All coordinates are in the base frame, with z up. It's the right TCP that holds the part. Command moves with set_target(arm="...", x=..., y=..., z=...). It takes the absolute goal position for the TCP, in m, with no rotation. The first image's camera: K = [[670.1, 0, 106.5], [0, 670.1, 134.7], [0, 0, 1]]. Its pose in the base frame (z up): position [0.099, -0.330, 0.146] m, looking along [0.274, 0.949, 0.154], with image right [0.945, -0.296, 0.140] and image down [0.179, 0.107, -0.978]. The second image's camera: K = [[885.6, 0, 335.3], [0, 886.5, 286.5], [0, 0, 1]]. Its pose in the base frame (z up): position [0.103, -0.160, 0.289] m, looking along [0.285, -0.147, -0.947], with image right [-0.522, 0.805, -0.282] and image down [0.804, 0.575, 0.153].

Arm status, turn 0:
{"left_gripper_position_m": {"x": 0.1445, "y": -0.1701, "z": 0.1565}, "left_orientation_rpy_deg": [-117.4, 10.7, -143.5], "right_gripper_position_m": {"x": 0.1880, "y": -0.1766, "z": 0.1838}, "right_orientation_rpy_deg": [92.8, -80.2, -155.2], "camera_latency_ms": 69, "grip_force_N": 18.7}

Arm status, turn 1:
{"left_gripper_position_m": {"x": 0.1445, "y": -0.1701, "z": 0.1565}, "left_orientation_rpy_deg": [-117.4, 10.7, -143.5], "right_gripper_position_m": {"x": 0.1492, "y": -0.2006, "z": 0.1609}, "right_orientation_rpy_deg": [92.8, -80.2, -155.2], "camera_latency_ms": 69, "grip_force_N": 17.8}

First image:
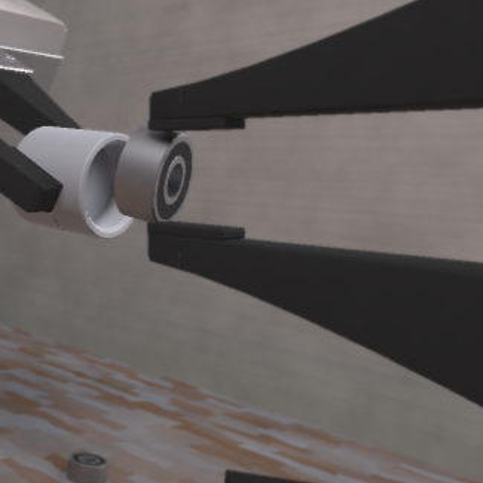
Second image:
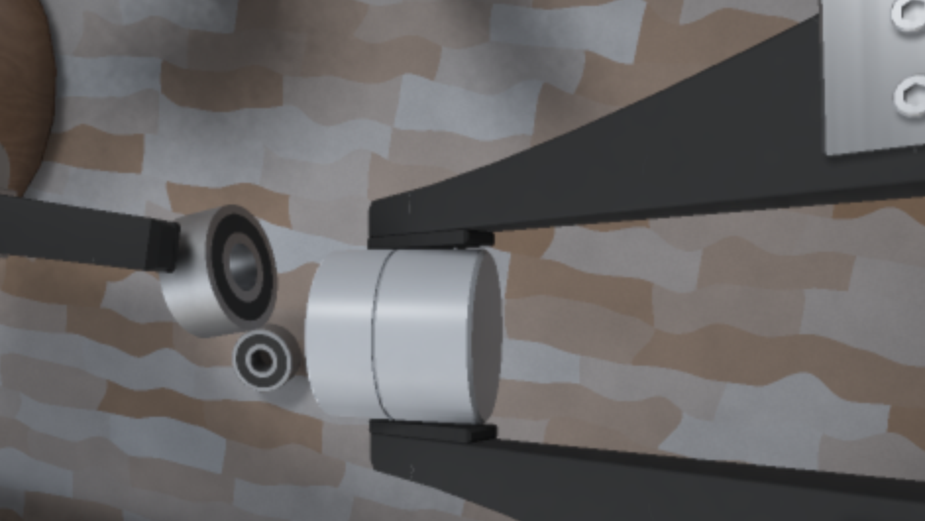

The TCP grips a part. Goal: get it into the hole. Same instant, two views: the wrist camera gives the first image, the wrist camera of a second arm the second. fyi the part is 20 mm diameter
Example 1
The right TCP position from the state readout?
{"x": 0.1492, "y": -0.2006, "z": 0.1609}
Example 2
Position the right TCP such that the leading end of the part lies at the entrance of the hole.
set_target(arm="right", x=0.1500, y=-0.1833, z=0.1582)
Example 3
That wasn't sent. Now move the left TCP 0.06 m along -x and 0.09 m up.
set_target(arm="left", x=0.0845, y=-0.1701, z=0.2465)
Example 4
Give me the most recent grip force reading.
17.8 N
